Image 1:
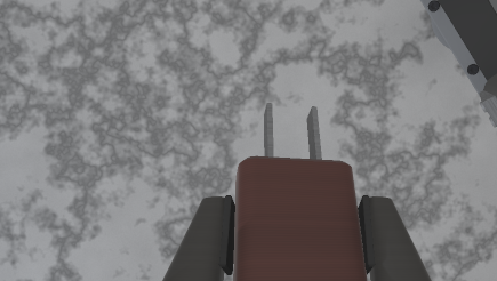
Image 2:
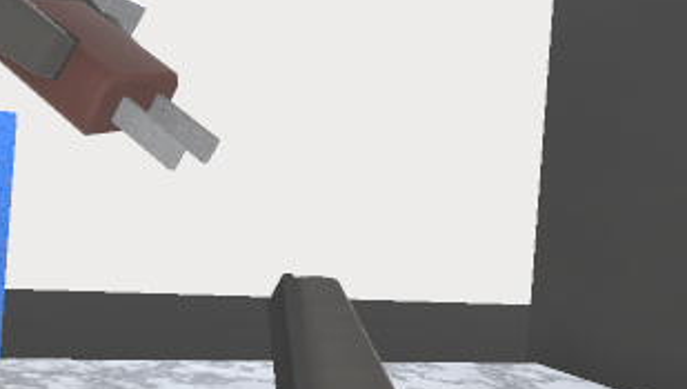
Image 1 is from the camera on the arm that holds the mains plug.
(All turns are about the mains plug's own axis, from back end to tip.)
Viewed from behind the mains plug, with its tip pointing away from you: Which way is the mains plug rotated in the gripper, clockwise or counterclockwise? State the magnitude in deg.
12.1 degrees clockwise
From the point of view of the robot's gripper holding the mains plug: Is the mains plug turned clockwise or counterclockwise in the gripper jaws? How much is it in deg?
12.1 degrees clockwise
